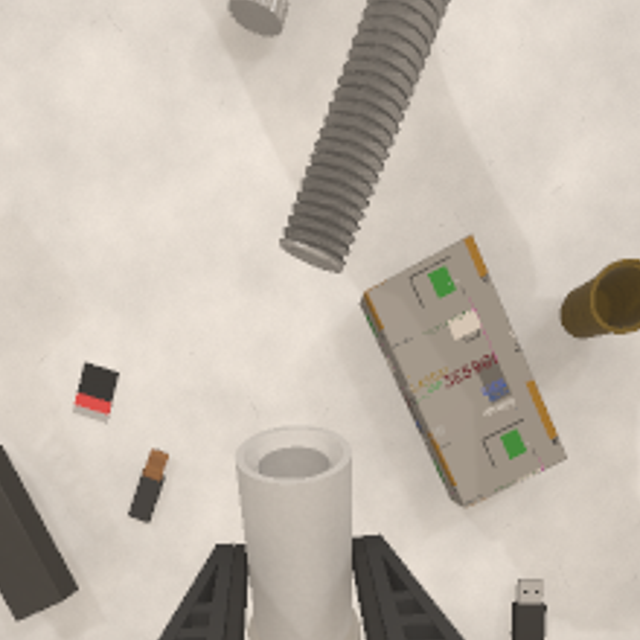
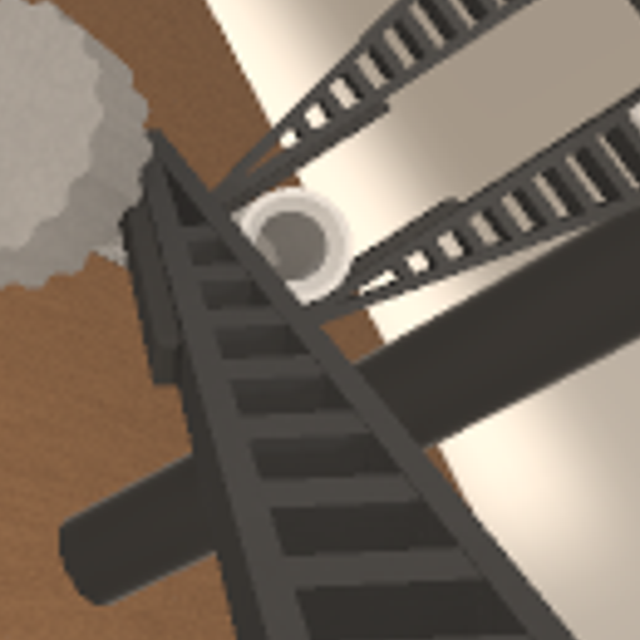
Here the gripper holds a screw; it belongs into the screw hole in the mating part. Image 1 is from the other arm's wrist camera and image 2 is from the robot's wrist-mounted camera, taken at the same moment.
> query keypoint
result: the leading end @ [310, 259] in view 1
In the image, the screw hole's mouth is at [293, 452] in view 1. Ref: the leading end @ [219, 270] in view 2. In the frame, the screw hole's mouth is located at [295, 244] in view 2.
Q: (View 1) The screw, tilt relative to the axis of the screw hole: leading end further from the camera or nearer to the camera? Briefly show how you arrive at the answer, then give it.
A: If it were straight, the screw would be seen about 76° from end-on
It's seen about 99° from end-on
Its back end leans 99 - 76 = 23° further from the camera, so its leading end points nearer to the camera
Final answer: nearer
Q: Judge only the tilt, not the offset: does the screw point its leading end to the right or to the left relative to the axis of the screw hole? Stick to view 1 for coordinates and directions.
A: left
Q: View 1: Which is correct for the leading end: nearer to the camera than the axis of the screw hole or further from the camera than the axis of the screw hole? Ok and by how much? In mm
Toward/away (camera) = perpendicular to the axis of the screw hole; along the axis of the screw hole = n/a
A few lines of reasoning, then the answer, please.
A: View 1: leading end at [310, 259], screw hole at [293, 452]
View 2: leading end at [219, 270], screw hole at [295, 244]
Let g be the gap along the axis, d the offset away from view 1's camera, and s the offset to the right in view 1
s ≈ 3.7 mm
In view 1 it looks 26.4 mm out along the axis: 0.87 g + 0.49 d - 0.01 s = 26.4
In view 2 it looks -9.6 mm out along the axis: 0.26 g - 0.94 d - 0.23 s = -9.6
Solving: g = 21.8 mm, d = 15.3 mm
Final answer: 15.3 mm further
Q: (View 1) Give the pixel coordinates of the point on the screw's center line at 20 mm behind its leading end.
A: [368, 106]
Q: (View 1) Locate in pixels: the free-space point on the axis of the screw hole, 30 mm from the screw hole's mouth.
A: [279, 218]
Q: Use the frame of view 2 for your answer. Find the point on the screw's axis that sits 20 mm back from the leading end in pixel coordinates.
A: [149, 229]
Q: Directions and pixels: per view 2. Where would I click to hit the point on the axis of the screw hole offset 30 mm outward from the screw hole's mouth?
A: [361, 223]
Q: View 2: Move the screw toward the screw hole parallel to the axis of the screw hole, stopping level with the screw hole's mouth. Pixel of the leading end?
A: [190, 280]
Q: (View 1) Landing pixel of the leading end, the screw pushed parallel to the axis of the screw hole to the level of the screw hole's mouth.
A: [315, 403]
